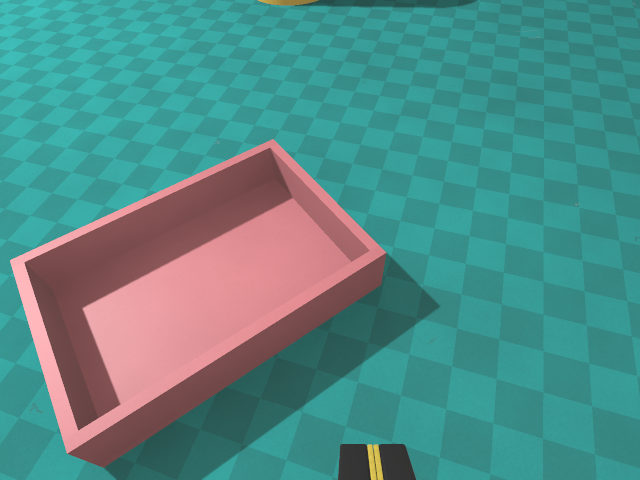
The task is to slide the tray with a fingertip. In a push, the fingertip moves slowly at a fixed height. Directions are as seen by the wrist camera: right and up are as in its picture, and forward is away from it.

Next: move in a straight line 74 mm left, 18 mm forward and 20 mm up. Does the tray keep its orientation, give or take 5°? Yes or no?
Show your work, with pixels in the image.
The push goes from (372, 477) to (127, 381).
In the image, it goes mostly left.
The center of mass is at (206, 278). Projected to the push's height, it's at (203, 273).
The push's line passes below the center of mass.
Pushing left, below the center of mass, turns it clockwise.
Answer: No
